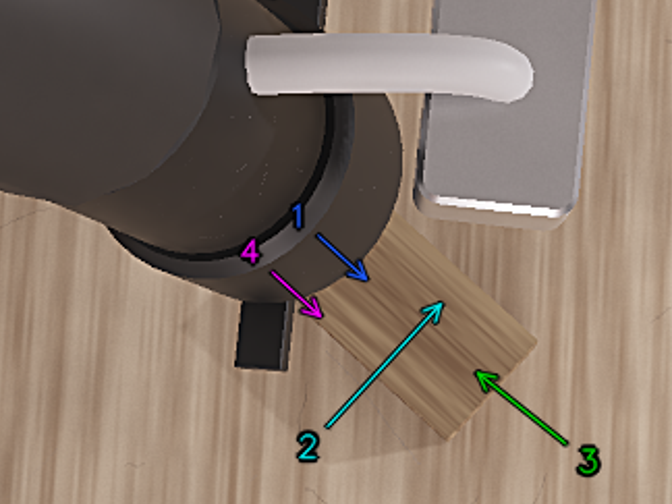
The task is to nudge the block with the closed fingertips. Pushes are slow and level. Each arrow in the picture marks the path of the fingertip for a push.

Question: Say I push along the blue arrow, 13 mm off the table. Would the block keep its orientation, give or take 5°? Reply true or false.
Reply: true
